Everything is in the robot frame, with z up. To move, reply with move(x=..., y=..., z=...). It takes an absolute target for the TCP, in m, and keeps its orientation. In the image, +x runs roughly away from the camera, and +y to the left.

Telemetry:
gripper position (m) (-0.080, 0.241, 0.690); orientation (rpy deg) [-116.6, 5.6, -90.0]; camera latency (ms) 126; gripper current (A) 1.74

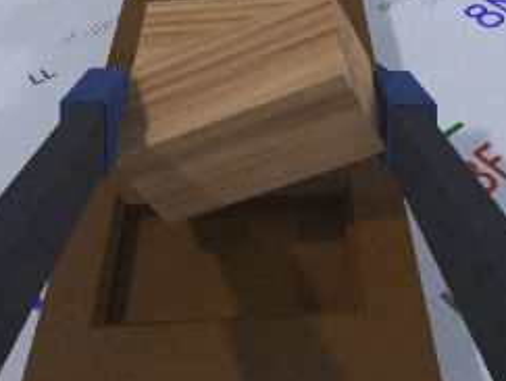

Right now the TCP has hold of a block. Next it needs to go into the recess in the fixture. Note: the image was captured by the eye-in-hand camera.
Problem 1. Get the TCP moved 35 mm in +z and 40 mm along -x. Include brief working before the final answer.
Now at (-0.080, 0.241, 0.690)
Move by (-0.040, 0.000, 0.035)
x: -0.080 - 0.040 = -0.120
y: 0.241 + 0.000 = 0.241
z: 0.690 + 0.035 = 0.725
So: move(x=-0.120, y=0.241, z=0.725)
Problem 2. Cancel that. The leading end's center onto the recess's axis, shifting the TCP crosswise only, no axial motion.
move(x=-0.094, y=0.251, z=0.690)
